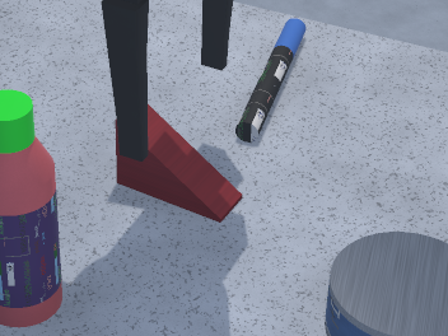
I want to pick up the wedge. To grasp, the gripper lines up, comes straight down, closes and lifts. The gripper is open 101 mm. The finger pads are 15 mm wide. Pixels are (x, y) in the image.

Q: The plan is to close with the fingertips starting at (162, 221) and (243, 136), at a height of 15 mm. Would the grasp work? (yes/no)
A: yes
